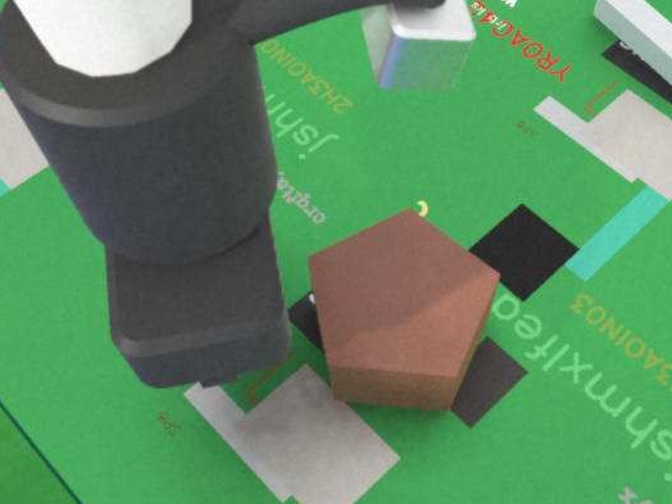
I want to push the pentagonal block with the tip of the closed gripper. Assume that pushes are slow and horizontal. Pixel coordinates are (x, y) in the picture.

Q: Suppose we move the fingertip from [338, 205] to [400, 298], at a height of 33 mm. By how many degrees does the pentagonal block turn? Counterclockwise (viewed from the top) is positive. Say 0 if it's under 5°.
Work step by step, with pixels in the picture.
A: In the picture, it goes mostly down.
The center of mass is at [399, 314]. Projected to the push's height, it's at [400, 302].
The push's line passes through the center of mass.
Pushing down, through the center of mass, slides it with almost no turn.
Answer: 0
